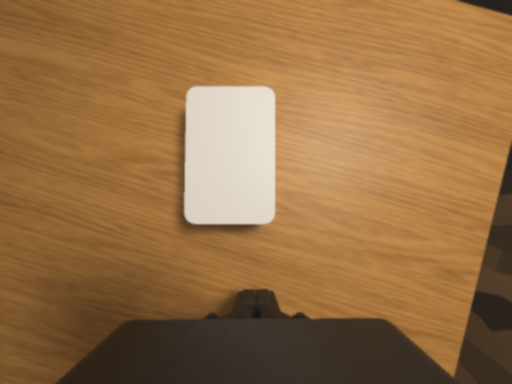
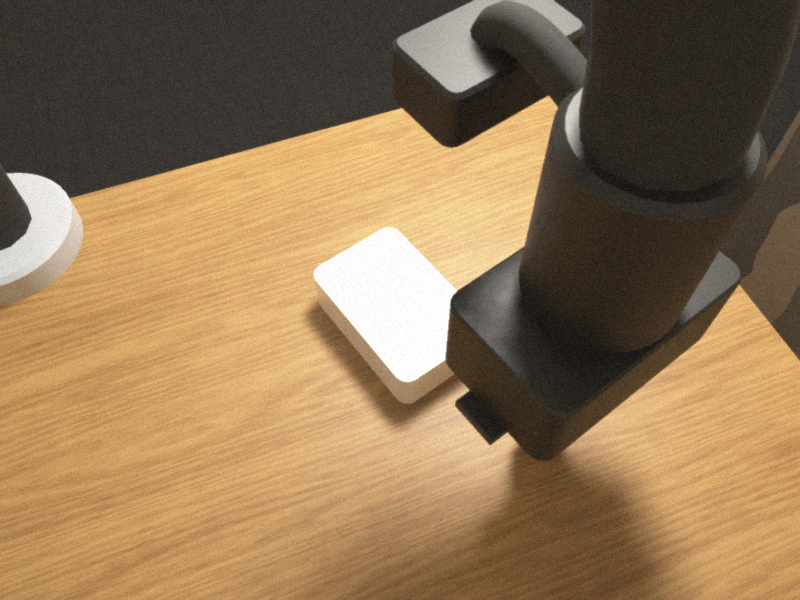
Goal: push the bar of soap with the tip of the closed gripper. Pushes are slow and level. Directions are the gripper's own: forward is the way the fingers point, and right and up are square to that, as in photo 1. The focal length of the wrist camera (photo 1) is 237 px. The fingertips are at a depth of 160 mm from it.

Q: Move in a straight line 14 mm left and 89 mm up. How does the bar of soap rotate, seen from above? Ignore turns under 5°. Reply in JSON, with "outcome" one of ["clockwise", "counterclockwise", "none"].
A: {"outcome": "none"}
